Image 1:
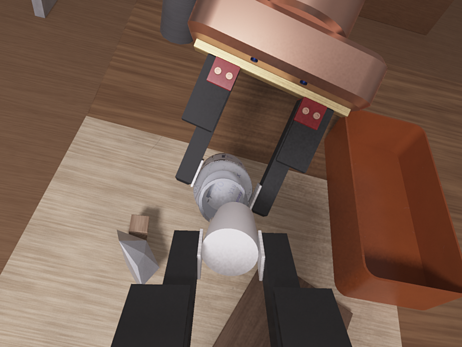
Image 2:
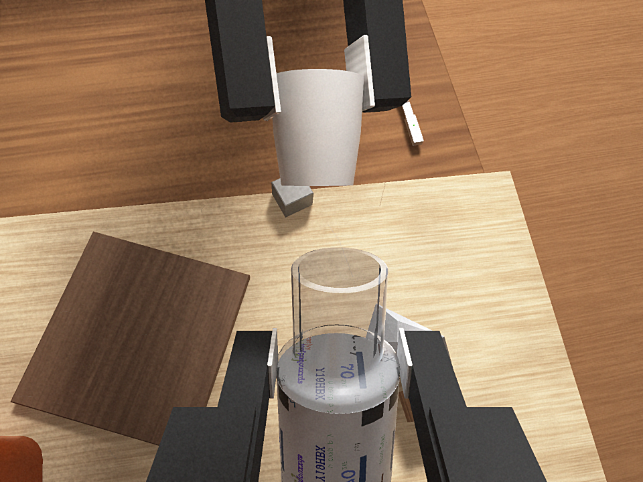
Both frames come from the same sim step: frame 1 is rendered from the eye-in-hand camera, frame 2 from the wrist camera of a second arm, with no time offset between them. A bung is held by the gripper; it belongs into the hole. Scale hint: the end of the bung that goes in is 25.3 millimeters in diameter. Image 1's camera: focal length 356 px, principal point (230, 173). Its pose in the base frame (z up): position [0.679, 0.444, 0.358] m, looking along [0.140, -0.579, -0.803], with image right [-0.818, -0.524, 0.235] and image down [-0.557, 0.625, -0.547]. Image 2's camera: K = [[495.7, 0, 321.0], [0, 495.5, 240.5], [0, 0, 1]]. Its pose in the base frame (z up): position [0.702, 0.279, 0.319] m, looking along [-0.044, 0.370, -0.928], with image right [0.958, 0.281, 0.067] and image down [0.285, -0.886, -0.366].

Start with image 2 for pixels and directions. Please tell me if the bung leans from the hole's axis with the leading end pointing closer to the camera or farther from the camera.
Closer
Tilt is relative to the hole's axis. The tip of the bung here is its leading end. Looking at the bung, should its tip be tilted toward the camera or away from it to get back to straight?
away
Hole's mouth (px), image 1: (223, 202)
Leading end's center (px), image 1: (234, 218)
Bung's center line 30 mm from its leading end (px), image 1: (229, 252)
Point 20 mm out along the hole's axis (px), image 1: (223, 210)
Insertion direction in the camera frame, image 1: [-0.02, -0.15, 0.99]
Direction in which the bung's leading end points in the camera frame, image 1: [0.09, -0.41, 0.91]
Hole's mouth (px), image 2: (339, 267)
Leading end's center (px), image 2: (317, 185)
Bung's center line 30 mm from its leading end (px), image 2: (316, 79)
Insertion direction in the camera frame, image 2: [0.00, 0.91, 0.41]
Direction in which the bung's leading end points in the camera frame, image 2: [0.00, 0.99, 0.13]
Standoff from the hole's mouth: 27.1 mm
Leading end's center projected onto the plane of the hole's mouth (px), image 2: (317, 267)
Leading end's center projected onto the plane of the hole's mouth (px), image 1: (233, 206)
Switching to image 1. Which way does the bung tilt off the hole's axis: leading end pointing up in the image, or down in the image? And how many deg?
Up, 16°
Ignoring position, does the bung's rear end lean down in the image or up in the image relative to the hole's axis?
Down
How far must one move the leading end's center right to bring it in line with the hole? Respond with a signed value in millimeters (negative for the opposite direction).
-6.3
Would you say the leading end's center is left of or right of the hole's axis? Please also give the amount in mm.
Right, 6.3 mm
